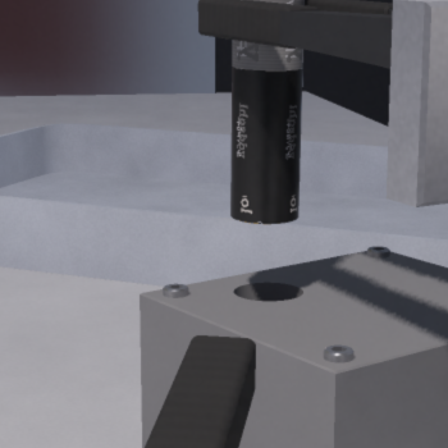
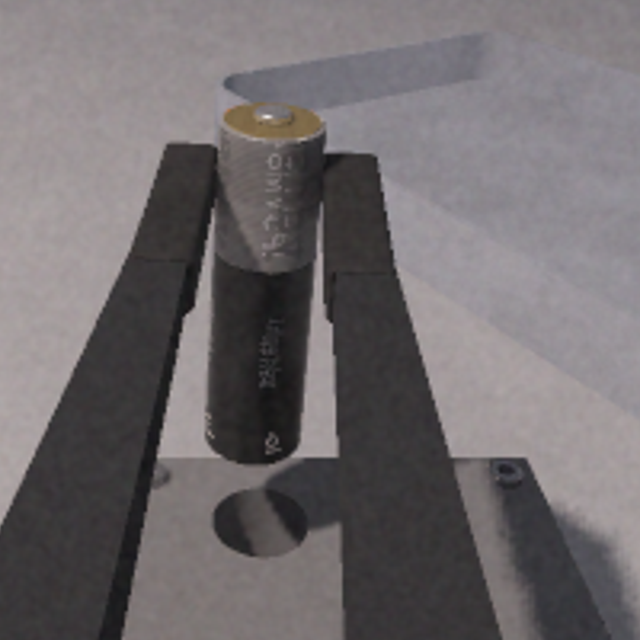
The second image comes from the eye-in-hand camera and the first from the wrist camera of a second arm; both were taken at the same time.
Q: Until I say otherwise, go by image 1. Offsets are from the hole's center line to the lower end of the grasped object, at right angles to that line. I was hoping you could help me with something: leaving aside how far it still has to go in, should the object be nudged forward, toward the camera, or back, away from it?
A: back

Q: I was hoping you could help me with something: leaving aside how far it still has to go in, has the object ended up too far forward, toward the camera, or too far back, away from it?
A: forward

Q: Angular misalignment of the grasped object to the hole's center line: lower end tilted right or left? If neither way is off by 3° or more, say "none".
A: none
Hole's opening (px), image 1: (268,291)
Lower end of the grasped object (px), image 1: (264,217)
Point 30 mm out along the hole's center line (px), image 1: (269,152)
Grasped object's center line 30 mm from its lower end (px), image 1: (267,72)
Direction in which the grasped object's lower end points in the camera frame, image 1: [-0.03, 0.97, 0.26]
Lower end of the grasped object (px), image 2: (252,435)
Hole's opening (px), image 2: (260,521)
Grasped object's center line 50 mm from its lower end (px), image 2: (273,119)
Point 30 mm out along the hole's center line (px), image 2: (269,353)
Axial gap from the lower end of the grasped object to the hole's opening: 16.5 mm
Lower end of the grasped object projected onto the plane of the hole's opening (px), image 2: (247,525)
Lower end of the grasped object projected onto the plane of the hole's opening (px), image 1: (263,294)
